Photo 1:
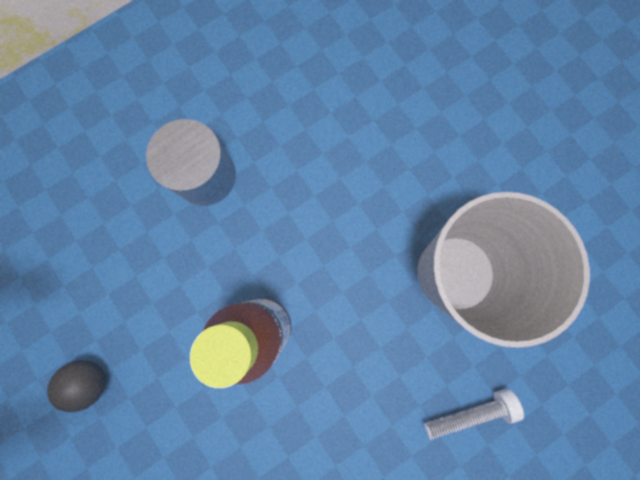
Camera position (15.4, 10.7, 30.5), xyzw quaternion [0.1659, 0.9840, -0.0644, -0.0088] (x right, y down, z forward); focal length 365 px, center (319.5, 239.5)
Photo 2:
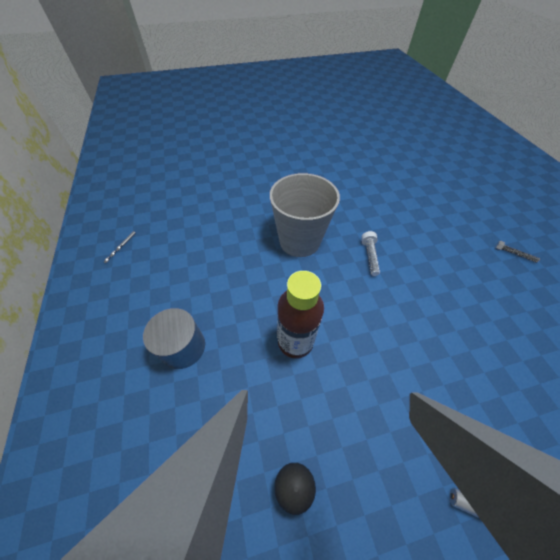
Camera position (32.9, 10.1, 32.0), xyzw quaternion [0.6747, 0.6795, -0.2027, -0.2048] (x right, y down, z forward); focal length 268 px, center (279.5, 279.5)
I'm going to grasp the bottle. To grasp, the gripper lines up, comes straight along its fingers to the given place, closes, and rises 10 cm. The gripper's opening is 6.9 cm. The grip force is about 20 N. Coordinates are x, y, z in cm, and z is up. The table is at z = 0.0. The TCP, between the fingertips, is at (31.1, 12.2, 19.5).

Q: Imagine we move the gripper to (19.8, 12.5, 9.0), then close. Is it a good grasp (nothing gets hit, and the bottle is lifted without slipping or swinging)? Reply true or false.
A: true
